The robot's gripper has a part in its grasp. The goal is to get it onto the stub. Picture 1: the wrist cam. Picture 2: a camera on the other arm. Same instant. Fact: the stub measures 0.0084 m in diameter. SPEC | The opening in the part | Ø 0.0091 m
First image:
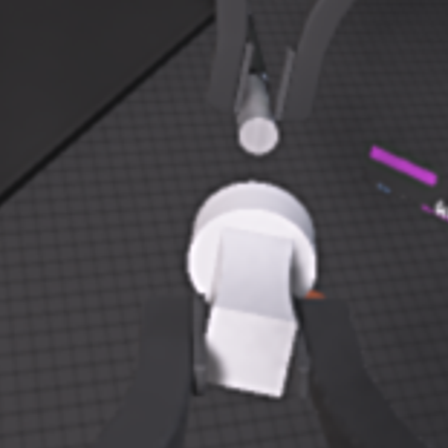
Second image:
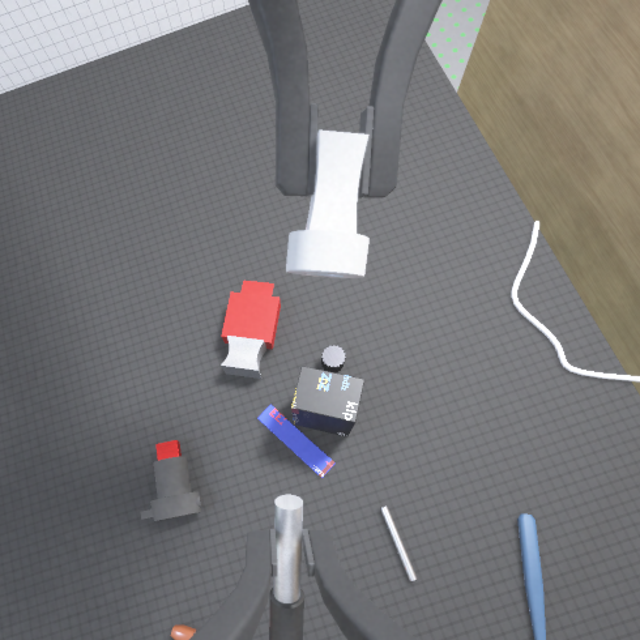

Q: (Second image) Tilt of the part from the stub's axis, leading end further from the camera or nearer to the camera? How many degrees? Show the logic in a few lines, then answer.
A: If it were straight, the part would be seen about 88° from end-on
It's seen about 93° from end-on
Its tail end leans 93 - 88 = 5° further from the camera, so its leading end points nearer to the camera
=> 5° nearer
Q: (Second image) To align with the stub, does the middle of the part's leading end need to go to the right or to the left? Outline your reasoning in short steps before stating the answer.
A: Leading end at (324, 274), stub at (289, 501)
Gap along the axis ≈ 65.2 mm
Pushed straight on, it lands at (314, 515)
Its miss has a component of 25.7 px to the right
Scale that way ≈ 3.48 px/mm
Offset = 25.7 / 3.48 = 7.4 mm
=> left
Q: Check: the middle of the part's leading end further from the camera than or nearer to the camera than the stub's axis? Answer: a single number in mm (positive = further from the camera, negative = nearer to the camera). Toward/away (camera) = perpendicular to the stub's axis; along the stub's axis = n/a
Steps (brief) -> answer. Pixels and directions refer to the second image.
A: The second image: leading end at (324, 274), stub at (289, 501)
The first image: leading end at (253, 235), stub at (258, 135)
Let g be the gap along the axis, d the offset away from the second image's camera, and s the offset to the right in the second image
s ≈ 7.4 mm
In the second image it looks 52.1 mm out along the axis: 0.85 g + 0.52 d - 0.02 s = 52.1
In the first image it looks 14.9 mm out along the axis: 0.36 g + 0.83 d - 0.42 s = 14.9
Solving: g = 65.6 mm, d = -6.8 mm
=> -6.8
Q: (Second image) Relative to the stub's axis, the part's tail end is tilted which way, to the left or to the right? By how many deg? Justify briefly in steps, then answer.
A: Leading end at (324, 274)
20 mm back along its center line: (334, 183)
If it were straight, that would be at (328, 181)
The difference has a component of 6.6 px to the right
At about 4.52 px/mm, that's 6.6 / 4.52 = 1.5 mm
Its tail end leans asin(1.5 / 20) = 4° that way, so its leading end points to the left
=> 4° right
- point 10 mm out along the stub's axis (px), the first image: (261, 152)
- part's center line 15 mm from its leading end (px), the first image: (250, 290)
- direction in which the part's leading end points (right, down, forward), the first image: [0.10, -0.28, 0.95]
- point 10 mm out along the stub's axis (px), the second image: (289, 471)
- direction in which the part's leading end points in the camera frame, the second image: [-0.08, 0.97, 0.22]
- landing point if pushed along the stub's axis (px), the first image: (234, 101)
